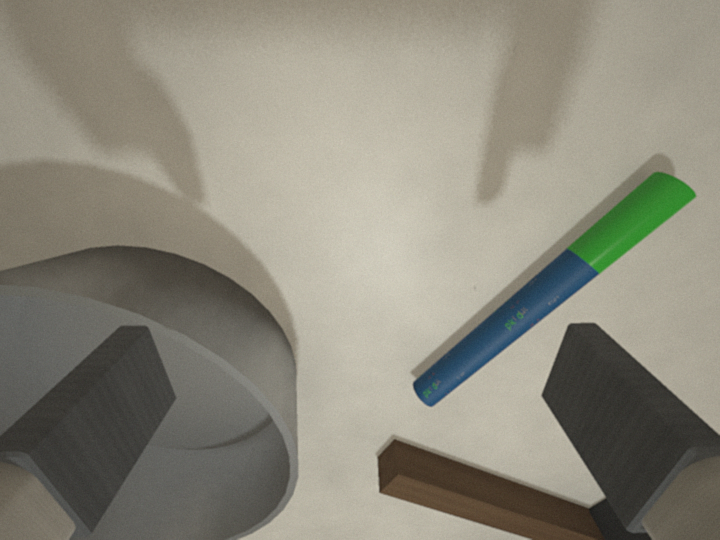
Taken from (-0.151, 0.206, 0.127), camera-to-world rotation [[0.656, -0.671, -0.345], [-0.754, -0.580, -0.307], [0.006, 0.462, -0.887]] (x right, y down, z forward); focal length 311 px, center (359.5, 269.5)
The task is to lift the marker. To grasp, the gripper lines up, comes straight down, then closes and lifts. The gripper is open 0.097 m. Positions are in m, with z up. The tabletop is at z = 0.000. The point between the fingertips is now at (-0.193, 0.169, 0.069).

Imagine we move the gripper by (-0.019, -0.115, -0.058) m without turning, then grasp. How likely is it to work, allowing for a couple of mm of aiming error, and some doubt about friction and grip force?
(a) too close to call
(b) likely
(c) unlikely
c

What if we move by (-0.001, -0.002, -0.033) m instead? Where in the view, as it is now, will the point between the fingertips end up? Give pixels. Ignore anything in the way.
(362, 298)

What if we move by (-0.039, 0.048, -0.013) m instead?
(140, 325)

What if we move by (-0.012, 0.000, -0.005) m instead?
(329, 376)

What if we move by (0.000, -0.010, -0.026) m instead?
(380, 319)

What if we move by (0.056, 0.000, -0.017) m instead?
(513, 177)

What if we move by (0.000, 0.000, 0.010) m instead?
(359, 395)

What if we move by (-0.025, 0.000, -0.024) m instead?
(310, 354)
